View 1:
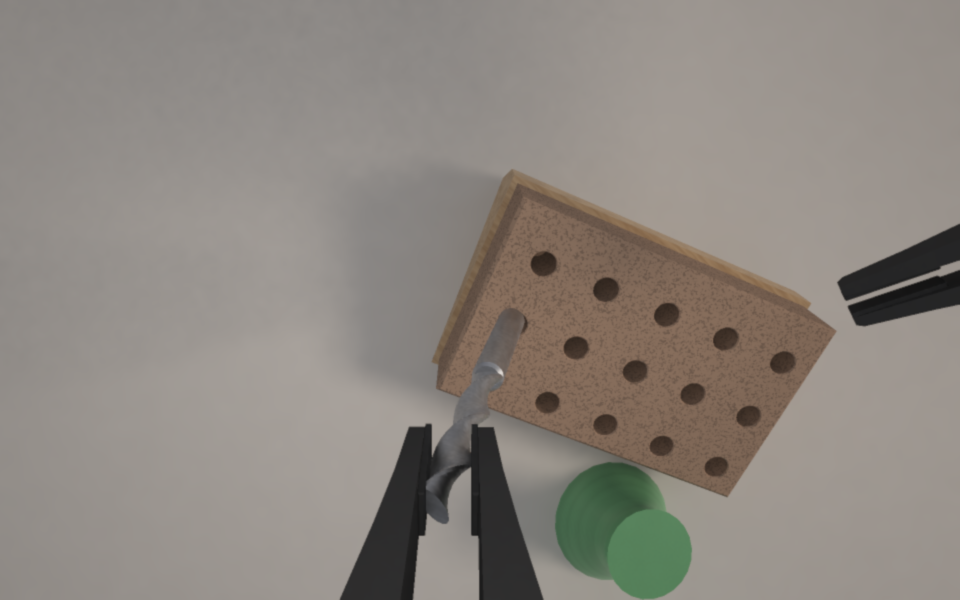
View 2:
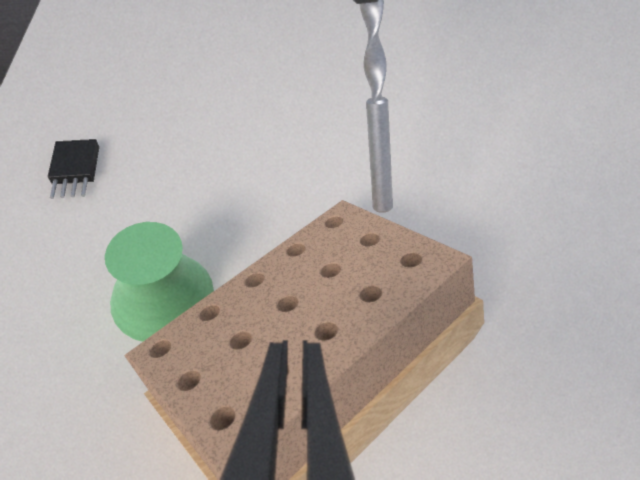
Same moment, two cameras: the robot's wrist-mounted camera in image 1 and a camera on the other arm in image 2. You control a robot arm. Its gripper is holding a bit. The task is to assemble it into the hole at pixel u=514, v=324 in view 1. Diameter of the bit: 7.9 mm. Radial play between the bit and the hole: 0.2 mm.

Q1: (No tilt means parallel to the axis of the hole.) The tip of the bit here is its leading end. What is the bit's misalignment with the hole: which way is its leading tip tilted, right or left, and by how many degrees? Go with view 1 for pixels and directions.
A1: Right, 11 degrees

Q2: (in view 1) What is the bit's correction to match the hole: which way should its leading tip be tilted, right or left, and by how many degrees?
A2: Left, 11 degrees

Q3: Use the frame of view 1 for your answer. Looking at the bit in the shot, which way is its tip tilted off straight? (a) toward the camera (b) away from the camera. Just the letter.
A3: b

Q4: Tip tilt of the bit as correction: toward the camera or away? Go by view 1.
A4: As correction, the tip should be tilted 4° toward the camera.

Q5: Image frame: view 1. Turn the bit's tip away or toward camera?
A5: toward

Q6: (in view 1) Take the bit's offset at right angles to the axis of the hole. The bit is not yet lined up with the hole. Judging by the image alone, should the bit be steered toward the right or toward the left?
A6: Toward the right

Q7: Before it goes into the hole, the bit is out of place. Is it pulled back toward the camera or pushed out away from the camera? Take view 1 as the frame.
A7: Pulled back

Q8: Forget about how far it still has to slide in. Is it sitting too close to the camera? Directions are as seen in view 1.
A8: Yes
